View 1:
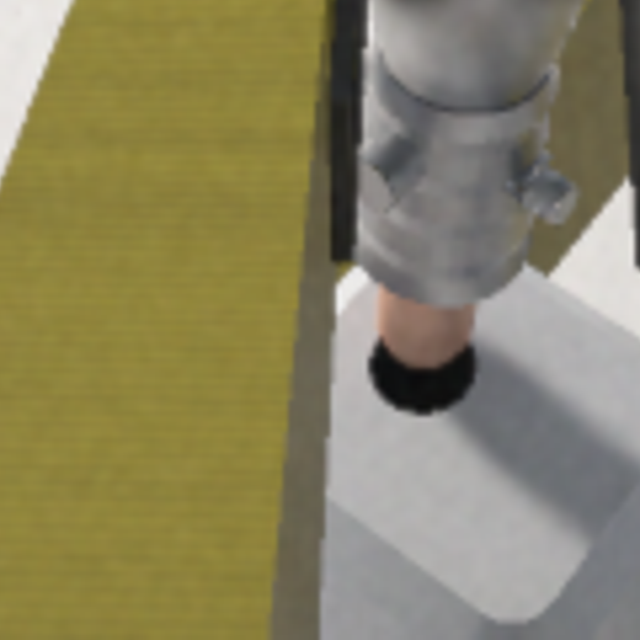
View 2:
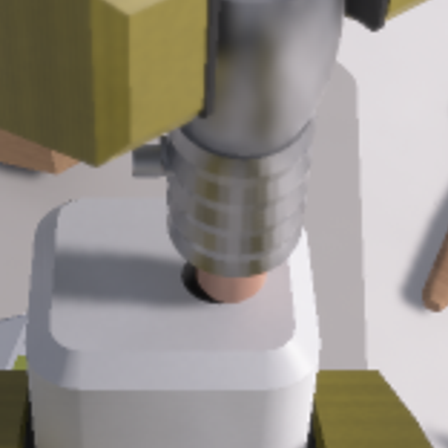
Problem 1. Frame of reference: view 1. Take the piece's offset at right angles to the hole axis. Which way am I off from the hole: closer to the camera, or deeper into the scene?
Deeper into the scene.

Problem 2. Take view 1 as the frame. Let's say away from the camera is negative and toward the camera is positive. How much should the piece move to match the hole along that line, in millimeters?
+1.5 mm

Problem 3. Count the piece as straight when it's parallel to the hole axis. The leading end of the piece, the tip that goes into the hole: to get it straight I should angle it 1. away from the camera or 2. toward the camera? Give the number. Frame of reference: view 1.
1

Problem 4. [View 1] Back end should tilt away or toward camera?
toward

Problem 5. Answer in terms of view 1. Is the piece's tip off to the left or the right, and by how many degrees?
The left, 7°

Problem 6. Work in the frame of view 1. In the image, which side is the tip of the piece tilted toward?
Left

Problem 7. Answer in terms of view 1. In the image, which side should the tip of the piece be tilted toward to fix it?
Right
